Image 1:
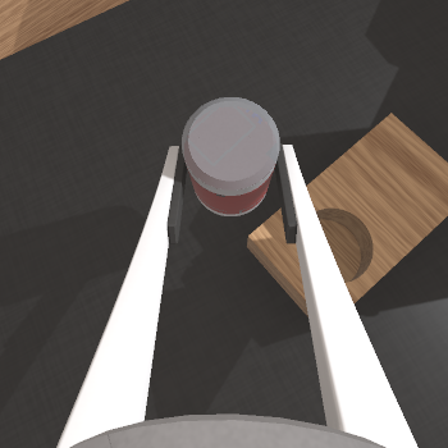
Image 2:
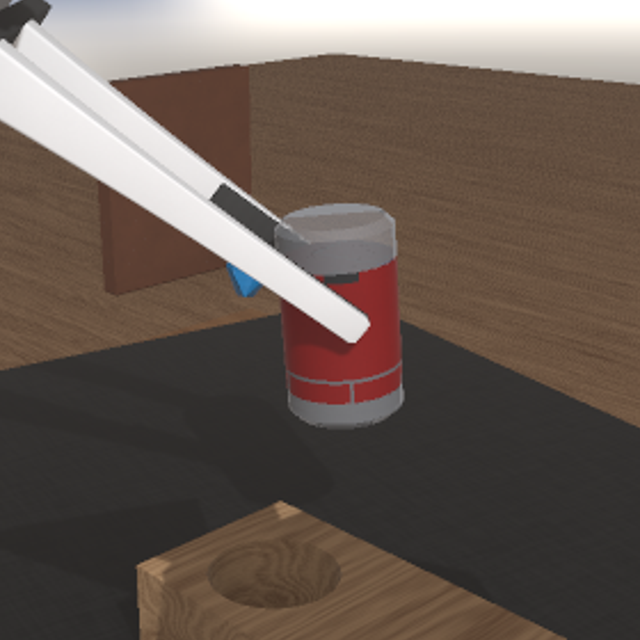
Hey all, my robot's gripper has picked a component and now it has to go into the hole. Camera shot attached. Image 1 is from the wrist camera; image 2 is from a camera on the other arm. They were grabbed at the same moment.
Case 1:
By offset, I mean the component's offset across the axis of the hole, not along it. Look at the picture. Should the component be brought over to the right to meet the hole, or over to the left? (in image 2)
left
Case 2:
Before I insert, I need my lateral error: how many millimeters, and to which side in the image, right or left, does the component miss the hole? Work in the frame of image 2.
16 mm, right
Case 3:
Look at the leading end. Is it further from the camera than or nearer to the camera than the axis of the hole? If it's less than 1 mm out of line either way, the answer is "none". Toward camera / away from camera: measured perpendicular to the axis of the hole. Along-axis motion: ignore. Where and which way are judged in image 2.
Further
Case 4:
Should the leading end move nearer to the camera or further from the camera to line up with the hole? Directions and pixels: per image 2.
Nearer
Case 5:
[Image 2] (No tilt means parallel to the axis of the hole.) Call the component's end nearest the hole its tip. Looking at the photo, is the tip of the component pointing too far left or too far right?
It's pointing too far right.
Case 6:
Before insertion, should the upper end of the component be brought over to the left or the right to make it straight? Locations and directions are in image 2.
right
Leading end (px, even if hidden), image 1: x=230, y=180
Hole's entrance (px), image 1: x=334, y=244
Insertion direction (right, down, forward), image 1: [0.08, 0.37, 0.93]
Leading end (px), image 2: x=346, y=408
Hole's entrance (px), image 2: x=274, y=572
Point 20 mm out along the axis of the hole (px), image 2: x=273, y=486
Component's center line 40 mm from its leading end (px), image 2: x=335, y=243
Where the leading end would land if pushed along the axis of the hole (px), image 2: x=345, y=486
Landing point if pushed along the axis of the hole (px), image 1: x=230, y=195
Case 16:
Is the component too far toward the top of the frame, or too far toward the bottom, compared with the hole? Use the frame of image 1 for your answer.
Too far toward the top
